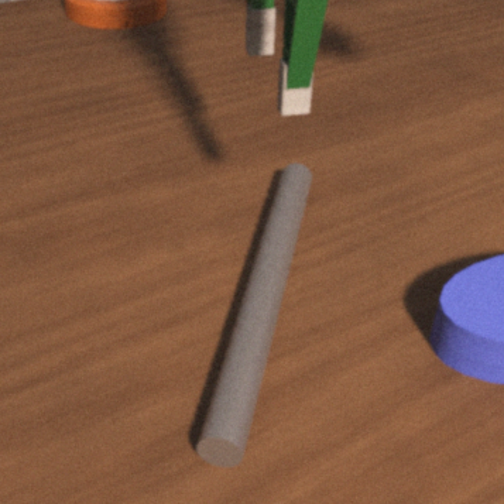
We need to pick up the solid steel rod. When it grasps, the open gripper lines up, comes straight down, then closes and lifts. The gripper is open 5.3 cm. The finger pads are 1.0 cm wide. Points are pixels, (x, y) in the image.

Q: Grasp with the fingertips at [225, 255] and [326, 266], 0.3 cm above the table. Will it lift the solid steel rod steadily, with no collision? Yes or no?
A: Yes
